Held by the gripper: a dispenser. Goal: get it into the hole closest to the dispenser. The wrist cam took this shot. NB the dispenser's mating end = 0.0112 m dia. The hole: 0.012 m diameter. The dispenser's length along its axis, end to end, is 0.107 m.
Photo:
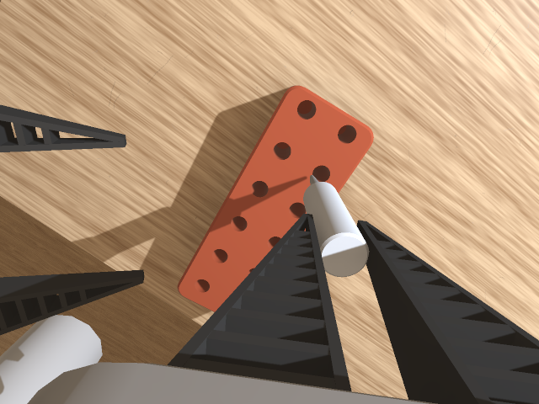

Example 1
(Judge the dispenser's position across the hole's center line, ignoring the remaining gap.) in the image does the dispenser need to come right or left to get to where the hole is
right

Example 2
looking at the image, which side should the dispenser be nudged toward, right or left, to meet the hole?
right

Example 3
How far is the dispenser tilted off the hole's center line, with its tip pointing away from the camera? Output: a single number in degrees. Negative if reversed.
-2

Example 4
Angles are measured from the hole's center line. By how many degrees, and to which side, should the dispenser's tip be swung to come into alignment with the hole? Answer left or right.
3 degrees, right

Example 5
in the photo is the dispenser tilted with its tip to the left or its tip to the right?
left

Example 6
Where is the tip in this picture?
(311, 176)

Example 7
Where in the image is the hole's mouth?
(321, 174)

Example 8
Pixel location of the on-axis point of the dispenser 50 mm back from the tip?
(322, 203)

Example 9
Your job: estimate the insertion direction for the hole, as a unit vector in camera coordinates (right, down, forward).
[0.06, -0.33, 0.94]

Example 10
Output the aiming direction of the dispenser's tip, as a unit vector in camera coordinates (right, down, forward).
[0.00, -0.35, 0.94]

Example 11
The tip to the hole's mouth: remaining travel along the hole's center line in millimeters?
Hard to tell at this size: about 0 to 11 mm. A closer look would settle it.

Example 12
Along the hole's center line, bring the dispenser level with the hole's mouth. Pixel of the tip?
(311, 175)

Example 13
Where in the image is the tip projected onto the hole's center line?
(321, 175)
